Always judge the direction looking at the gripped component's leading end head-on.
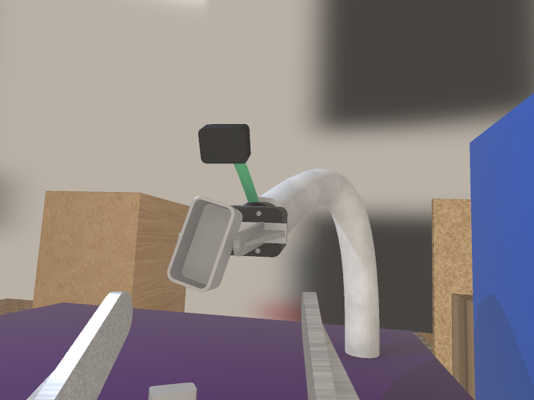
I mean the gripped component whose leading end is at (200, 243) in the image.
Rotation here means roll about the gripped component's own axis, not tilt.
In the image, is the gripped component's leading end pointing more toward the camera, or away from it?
Toward

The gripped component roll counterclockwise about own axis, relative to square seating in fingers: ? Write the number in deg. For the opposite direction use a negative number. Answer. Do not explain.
-16

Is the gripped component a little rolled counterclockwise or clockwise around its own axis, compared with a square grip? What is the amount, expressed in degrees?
16° clockwise
